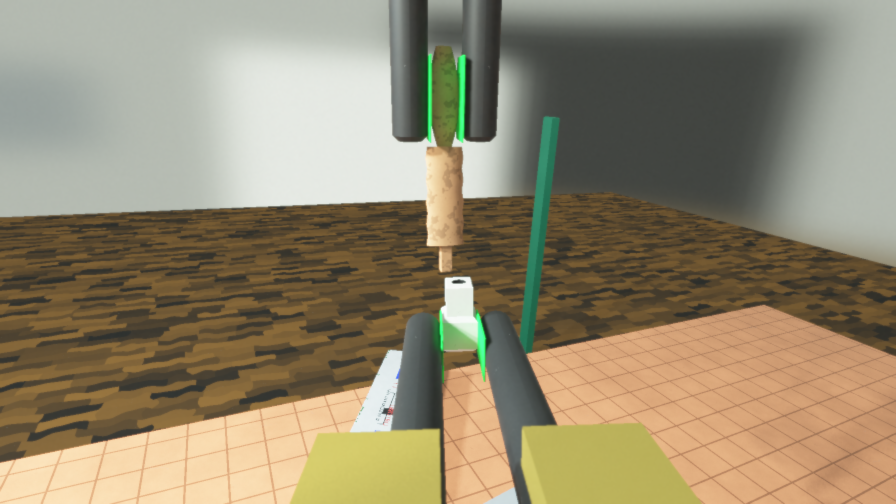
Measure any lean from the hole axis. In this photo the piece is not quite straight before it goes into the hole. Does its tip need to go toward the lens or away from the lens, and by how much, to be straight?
Away from the lens, 7°

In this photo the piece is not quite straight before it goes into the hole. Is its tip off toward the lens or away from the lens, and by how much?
Toward the lens, 7°

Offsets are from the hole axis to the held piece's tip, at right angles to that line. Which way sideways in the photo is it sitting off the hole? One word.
left

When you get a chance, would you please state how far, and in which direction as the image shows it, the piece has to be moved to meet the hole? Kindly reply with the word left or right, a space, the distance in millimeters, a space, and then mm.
right 4.4 mm

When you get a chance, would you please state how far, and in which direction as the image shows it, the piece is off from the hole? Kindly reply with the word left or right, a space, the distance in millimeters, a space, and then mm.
left 4.4 mm

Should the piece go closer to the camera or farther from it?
Closer

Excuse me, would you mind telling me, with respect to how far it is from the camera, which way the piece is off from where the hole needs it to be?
Too far from the camera

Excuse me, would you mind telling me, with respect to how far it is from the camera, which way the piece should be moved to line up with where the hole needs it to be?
Nearer the camera
